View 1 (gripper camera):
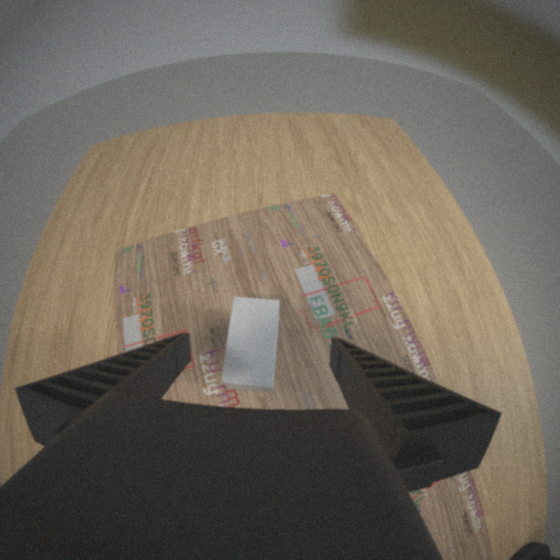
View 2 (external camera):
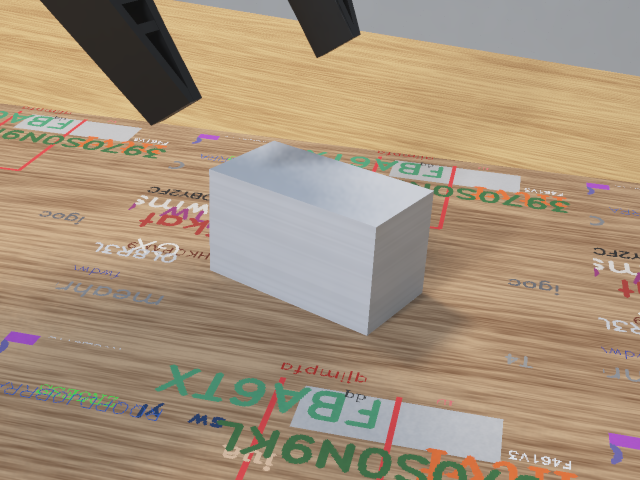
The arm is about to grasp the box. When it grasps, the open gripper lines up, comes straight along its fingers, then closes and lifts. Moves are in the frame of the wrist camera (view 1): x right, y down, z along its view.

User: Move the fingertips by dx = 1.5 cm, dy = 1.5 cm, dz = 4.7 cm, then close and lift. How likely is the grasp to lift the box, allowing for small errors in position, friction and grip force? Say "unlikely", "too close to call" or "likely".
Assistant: too close to call

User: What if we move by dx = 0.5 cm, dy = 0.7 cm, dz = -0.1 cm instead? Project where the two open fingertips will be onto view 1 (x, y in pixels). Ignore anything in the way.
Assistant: [198, 359] and [338, 363]

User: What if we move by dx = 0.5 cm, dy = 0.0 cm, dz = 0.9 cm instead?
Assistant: [203, 343] and [335, 347]

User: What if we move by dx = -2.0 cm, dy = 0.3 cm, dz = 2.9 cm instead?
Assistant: [177, 340] and [293, 346]

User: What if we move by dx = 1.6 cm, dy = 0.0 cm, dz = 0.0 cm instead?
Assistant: [217, 348] and [357, 350]
